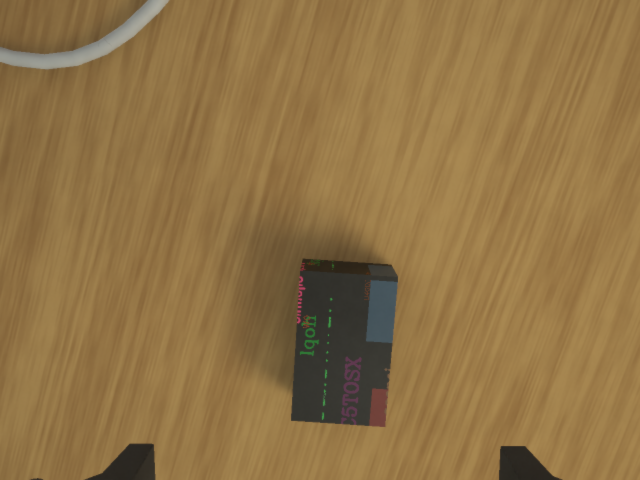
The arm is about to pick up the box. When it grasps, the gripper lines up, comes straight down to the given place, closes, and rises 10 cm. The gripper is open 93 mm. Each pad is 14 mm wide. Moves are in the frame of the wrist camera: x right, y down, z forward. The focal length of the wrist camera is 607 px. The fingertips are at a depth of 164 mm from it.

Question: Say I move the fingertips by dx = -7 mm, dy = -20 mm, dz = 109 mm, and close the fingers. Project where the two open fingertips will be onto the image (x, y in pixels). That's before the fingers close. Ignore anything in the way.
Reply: (205, 333) and (412, 333)

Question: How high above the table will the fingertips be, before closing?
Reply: 10 mm

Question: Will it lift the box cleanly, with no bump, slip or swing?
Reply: Yes.

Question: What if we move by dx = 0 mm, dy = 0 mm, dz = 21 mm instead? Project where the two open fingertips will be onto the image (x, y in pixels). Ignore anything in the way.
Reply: (173, 442) and (478, 444)

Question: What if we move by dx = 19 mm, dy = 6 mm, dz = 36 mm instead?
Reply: (242, 444) and (524, 446)
